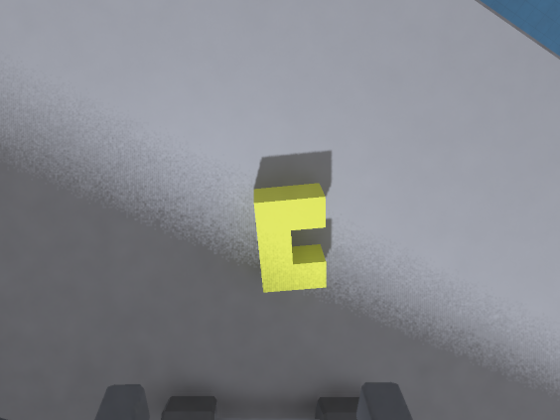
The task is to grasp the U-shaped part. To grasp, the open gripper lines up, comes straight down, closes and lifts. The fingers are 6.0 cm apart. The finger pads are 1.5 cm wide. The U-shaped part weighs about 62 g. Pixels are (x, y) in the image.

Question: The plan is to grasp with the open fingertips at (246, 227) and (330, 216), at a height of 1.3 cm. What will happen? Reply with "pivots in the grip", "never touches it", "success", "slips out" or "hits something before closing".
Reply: success
